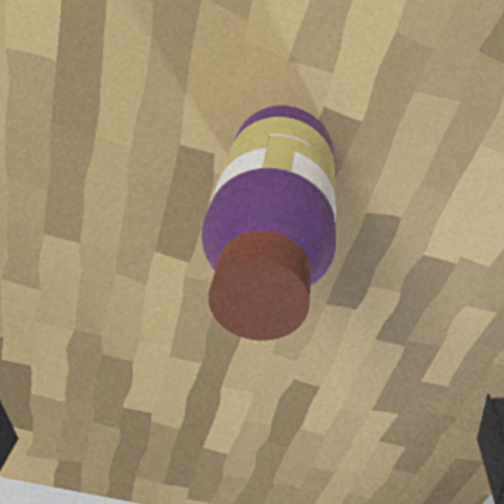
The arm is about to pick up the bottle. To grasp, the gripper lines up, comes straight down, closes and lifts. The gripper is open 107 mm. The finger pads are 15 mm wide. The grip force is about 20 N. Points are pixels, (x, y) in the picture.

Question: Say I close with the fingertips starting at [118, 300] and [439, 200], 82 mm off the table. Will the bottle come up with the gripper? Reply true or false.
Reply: true
